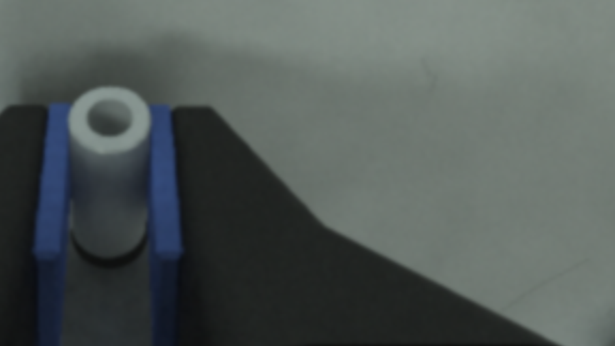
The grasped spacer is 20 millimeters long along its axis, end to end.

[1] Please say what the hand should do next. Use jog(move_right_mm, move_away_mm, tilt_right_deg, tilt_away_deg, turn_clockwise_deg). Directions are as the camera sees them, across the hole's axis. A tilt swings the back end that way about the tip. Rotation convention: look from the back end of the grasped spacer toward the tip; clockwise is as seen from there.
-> jog(0.2, 0.0, 0, 0, 0)
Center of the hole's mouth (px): (109, 232)
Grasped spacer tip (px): (108, 222)
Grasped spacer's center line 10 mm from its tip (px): (109, 172)
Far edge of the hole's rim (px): (110, 197)
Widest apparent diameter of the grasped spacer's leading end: 74 px
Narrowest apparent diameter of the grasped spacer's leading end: 66 px
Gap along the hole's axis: 2.0 mm
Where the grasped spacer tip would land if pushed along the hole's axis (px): (108, 232)
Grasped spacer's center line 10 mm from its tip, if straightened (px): (109, 172)
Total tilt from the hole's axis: 0°
